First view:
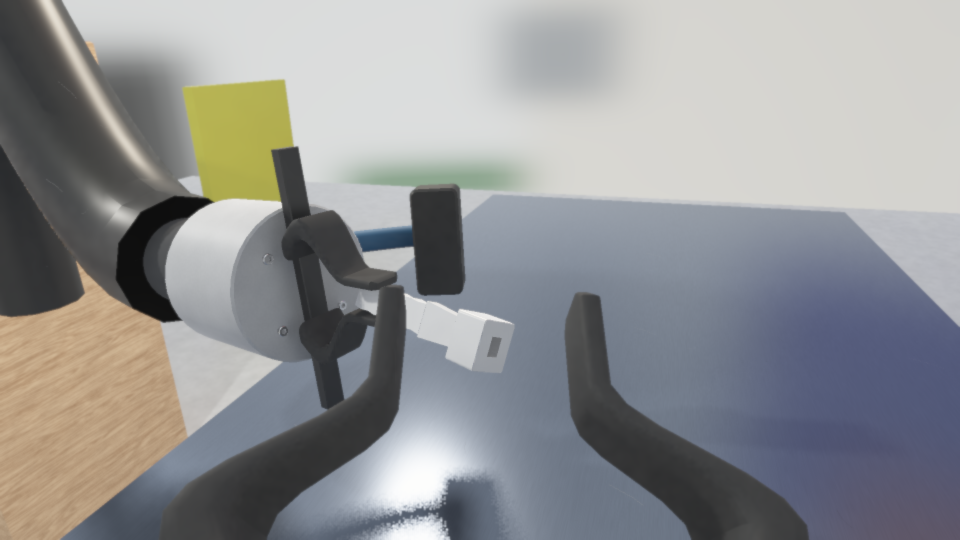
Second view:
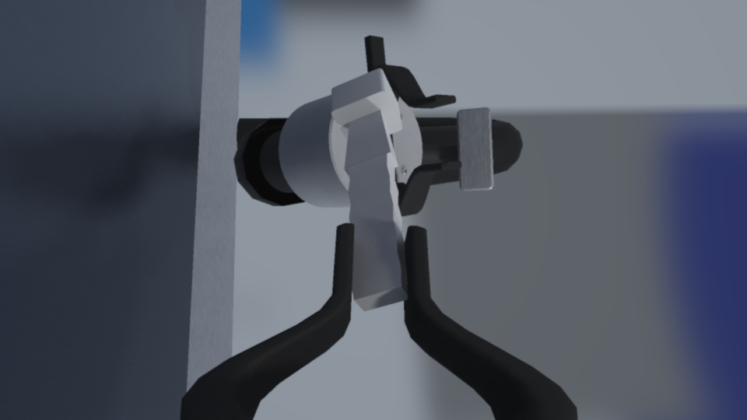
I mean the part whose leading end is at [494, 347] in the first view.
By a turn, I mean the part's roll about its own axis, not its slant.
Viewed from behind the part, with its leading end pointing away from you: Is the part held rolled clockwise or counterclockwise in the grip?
counterclockwise
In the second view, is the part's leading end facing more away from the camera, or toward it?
away
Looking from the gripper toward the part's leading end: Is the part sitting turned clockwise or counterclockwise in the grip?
counterclockwise
